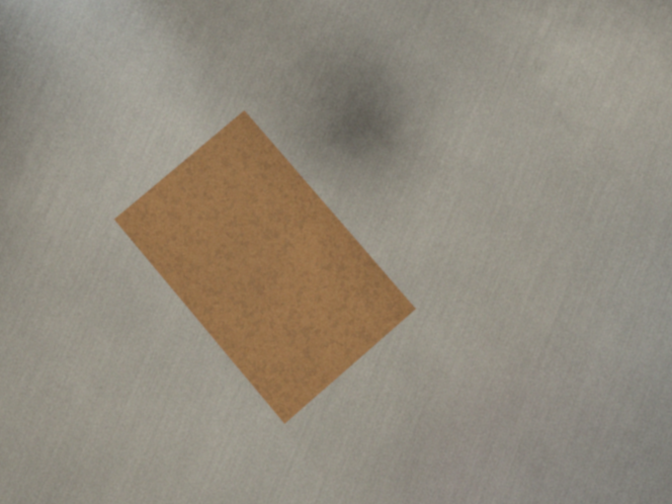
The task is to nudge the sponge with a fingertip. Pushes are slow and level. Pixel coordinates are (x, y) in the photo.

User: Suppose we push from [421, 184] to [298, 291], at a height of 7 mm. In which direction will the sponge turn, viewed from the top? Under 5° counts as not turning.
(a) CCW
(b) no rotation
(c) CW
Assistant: c
